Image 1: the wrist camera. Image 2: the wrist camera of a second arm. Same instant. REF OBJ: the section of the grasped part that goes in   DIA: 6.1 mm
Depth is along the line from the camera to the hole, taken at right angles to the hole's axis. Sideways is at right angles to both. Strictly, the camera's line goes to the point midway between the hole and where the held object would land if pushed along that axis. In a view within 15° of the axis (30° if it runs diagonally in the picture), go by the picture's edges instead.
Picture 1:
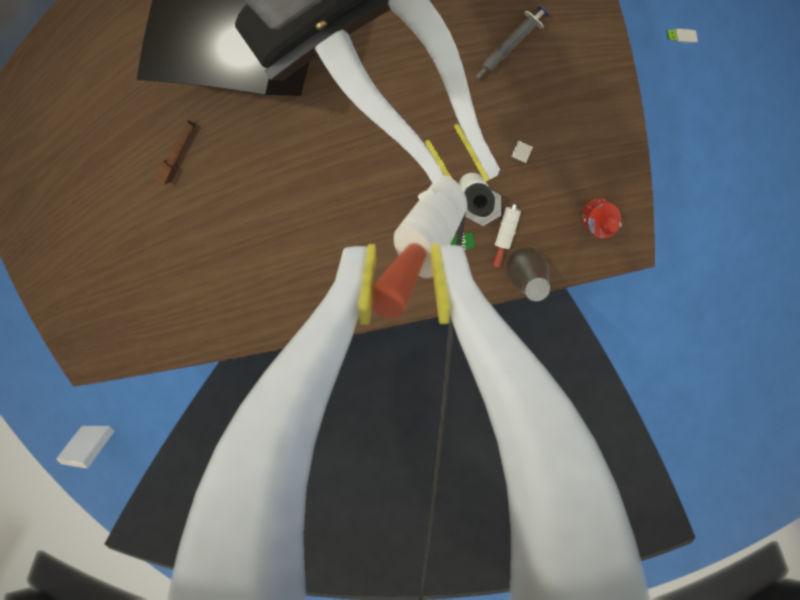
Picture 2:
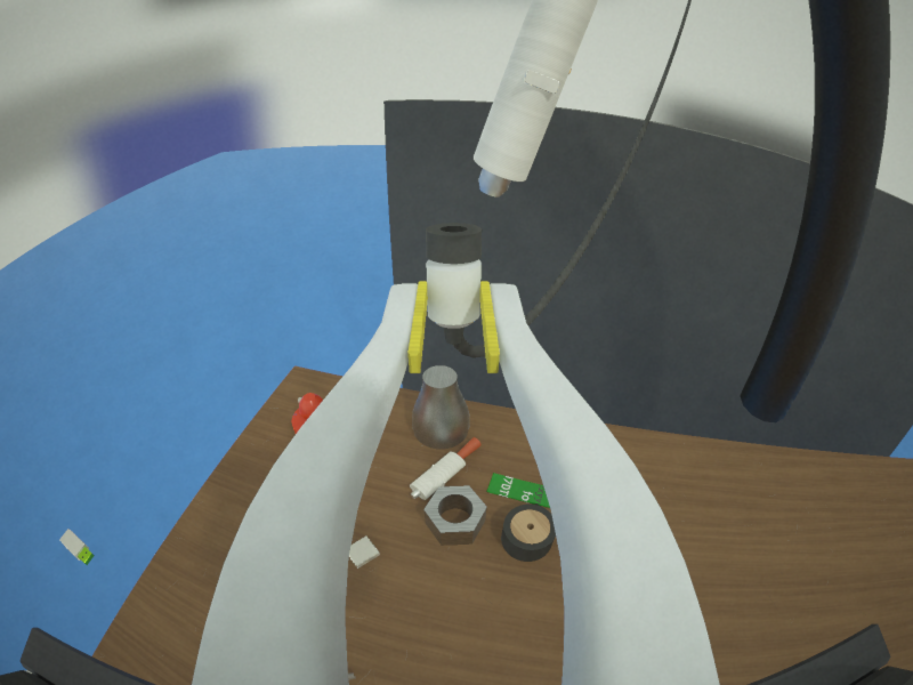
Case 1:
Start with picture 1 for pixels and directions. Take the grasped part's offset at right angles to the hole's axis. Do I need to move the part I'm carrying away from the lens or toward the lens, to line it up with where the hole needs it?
I need to move it away from the lens.

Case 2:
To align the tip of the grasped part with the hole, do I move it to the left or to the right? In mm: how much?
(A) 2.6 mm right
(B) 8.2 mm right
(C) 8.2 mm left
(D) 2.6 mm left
B

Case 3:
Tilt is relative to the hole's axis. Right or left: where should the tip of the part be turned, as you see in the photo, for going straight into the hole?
left
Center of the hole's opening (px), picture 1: (480, 201)
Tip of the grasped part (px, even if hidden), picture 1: (453, 190)
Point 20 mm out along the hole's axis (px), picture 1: (489, 219)
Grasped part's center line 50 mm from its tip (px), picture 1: (416, 251)
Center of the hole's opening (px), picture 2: (453, 228)
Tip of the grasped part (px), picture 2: (490, 192)
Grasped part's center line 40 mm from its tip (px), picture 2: (561, 6)
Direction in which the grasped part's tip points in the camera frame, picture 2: [-0.31, 0.77, 0.55]
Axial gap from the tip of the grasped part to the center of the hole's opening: 11.0 mm
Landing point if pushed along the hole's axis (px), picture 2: (488, 245)
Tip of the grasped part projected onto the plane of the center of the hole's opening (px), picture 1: (450, 182)
